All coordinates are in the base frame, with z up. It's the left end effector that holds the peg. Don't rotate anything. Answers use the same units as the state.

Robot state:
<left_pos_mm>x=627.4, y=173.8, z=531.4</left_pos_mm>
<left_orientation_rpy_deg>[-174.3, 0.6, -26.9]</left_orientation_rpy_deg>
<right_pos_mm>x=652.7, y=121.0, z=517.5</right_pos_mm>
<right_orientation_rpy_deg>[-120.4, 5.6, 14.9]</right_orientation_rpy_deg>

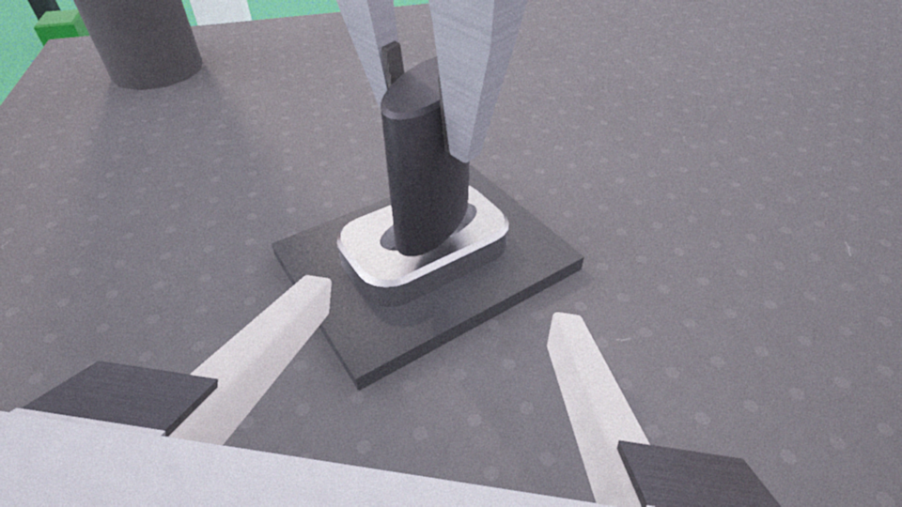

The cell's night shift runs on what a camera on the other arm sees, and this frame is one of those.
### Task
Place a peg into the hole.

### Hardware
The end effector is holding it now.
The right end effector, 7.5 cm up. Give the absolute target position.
x=652.7, y=121.0, z=592.5

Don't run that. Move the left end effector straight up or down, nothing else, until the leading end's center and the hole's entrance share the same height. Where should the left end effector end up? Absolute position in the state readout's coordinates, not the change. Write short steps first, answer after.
Now at x=627.4, y=173.8, z=531.4
Move by x=0.0, y=0.0, z=-9.3
x: 627.4 + 0.0 = 627.4
y: 173.8 + 0.0 = 173.8
z: 531.4 - 9.3 = 522.1
Answer: x=627.4, y=173.8, z=522.1
